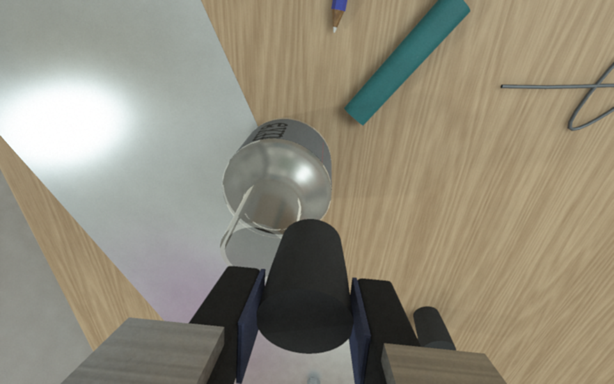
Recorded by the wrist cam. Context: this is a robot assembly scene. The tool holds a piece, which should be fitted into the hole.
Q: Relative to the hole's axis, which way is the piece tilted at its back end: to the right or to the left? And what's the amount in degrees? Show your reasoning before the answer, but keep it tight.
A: Leading end at (311, 243)
30 mm back along its center line: (306, 294)
If it were straight, that would be at (306, 294)
The difference has a component of 0.0 px to the left
At about 2.67 px/mm, that's 0.0 / 2.67 = 0.0 mm
Its back end leans asin(0.0 / 30) = 0° that way
Answer: 0°

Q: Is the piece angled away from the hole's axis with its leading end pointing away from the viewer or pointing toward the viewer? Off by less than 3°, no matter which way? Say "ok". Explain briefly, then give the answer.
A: If it were straight, the piece would be seen about 39° from end-on
It's seen about 39° from end-on
Its back end leans 39 - 39 = 0°
Answer: ok

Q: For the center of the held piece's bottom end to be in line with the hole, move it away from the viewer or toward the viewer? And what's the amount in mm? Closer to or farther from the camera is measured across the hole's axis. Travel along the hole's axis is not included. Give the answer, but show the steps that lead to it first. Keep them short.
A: Leading end at (311, 243), hole at (256, 253)
Gap along the axis ≈ 1.8 mm
Pushed straight in, it lands at (311, 241)
Its miss has a component of 23.1 px toward the viewer
Scale that way ≈ 1.61 px/mm
Offset = 23.1 / 1.61 = 14.3 mm
Answer: 14.3 mm away

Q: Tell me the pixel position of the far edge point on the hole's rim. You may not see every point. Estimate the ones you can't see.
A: (252, 275)

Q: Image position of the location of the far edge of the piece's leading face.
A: (305, 265)

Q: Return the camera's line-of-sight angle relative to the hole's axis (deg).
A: 43

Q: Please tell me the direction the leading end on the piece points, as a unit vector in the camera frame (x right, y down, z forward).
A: [0.07, -0.48, 0.87]
